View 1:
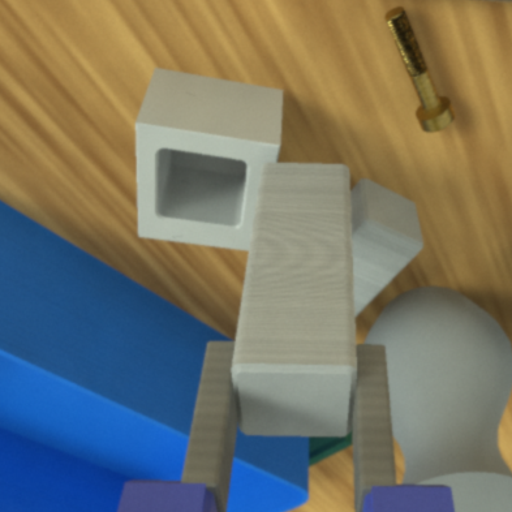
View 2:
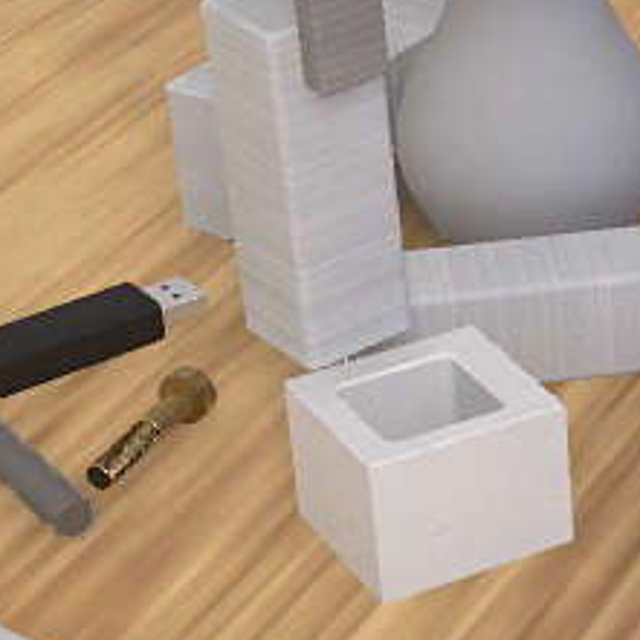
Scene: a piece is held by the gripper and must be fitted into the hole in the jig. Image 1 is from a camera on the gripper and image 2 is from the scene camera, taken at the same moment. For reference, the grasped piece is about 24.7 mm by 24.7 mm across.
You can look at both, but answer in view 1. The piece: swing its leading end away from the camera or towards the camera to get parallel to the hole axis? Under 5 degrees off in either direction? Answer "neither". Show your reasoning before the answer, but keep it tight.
Leading end at (305, 197)
50 mm back along its center line: (298, 323)
If it were straight, that would be at (305, 329)
The difference has a component of 4.8 px towards the camera
At about 2.76 px/mm, that's 4.8 / 2.76 = 1.7 mm
Its tail end leans asin(1.7 / 50) = 2° that way, so its leading end points away from the camera
Final answer: neither
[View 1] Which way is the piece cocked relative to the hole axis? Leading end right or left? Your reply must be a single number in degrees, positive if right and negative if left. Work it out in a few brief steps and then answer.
Leading end at (305, 197)
50 mm back along its center line: (298, 323)
If it were straight, that would be at (305, 329)
The difference has a component of 8.0 px left
At about 4.24 px/mm, that's 8.0 / 4.24 = 1.9 mm
Its tail end leans asin(1.9 / 50) = 2° that way, so its leading end points right
Final answer: 2
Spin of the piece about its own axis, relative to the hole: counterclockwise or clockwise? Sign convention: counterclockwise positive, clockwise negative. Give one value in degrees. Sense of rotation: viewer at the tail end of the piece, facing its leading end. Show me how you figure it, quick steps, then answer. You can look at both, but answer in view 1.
Across its leading end, its midline runs from (267, 196) to (343, 198)
Matched to the hole, that would run from (267, 190) to (342, 203)
So it's rolled about 10° counterclockwise
Final answer: 10
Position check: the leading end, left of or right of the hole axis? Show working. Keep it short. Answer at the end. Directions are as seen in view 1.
Leading end at (305, 197), hole at (201, 191)
Gap along the axis ≈ 2.5 mm
Pushed straight in, it lands at (305, 192)
Its miss has a component of 103.9 px right
Scale that way ≈ 3.42 px/mm
Offset = 103.9 / 3.42 = 30.4 mm
Final answer: right
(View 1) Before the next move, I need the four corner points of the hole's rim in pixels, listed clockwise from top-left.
(157, 148), (248, 162), (239, 228), (157, 217)
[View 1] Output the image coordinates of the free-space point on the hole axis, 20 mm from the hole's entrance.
(192, 236)
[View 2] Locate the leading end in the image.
(329, 329)
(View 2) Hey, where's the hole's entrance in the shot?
(420, 396)
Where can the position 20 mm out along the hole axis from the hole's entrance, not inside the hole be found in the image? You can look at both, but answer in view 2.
(411, 305)
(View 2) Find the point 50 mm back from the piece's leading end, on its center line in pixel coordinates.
(301, 107)
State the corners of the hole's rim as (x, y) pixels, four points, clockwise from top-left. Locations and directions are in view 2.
(333, 387), (449, 352), (507, 405), (389, 442)
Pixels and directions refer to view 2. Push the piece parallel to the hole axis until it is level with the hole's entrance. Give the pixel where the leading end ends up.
(330, 340)
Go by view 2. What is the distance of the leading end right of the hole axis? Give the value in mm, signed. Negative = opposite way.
-16.3
